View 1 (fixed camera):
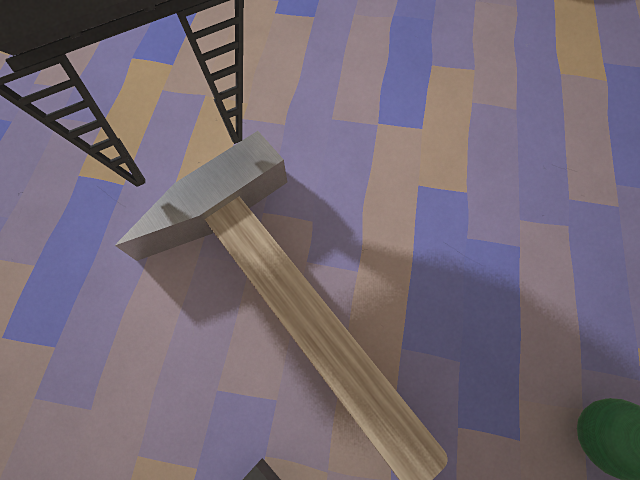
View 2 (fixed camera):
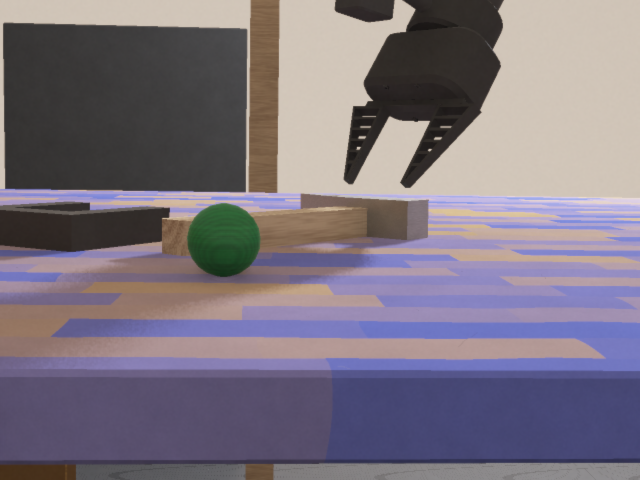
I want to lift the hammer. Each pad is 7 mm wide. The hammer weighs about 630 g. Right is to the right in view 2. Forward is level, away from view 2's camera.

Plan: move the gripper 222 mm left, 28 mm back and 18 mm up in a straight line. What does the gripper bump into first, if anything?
Nothing
